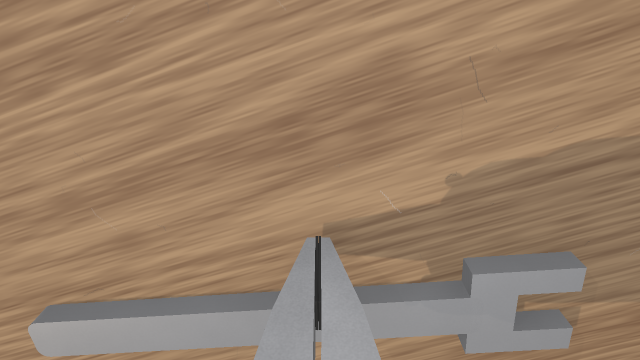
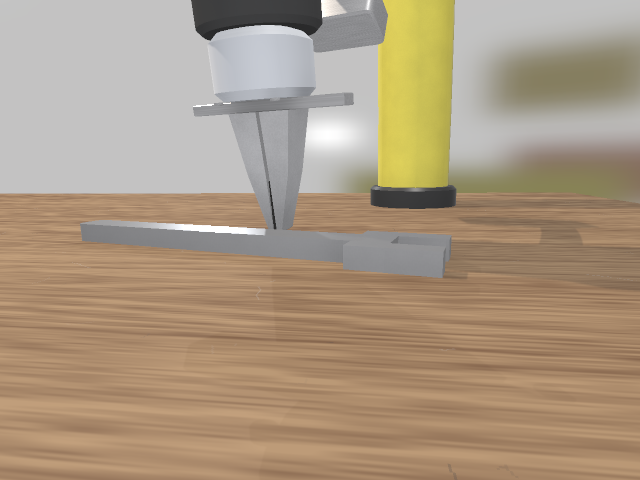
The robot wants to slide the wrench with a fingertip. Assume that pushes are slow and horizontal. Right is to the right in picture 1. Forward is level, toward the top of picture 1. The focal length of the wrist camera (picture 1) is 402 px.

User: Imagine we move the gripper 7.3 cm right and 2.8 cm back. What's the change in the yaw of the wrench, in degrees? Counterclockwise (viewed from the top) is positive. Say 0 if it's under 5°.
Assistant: -9

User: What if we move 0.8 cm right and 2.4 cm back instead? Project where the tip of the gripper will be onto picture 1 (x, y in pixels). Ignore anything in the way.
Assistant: (338, 300)
